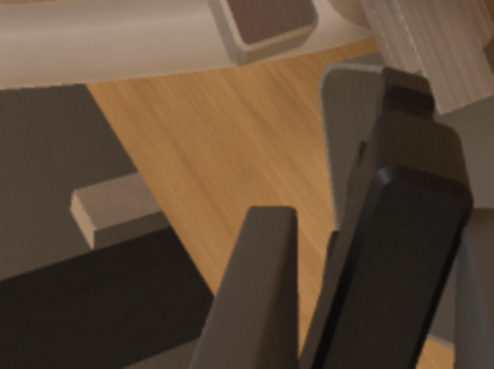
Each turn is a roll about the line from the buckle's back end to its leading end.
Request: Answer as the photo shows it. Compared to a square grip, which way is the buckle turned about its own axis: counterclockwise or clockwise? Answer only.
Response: clockwise

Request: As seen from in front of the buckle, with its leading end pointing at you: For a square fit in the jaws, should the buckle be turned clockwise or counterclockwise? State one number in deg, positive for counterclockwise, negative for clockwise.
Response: -16
